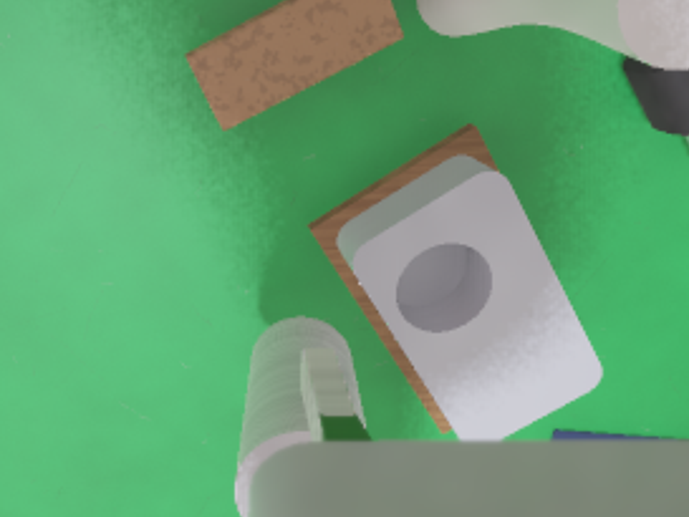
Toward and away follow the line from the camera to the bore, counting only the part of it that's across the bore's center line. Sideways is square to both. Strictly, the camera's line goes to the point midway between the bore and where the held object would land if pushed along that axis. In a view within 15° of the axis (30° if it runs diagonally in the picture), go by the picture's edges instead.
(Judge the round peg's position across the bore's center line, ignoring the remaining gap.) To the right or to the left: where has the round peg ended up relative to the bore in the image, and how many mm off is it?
To the left, 49 mm
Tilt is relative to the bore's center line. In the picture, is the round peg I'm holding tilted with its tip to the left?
No
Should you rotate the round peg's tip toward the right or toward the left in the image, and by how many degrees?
Toward the left, 5.3°
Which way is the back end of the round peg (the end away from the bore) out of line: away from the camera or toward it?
Toward it
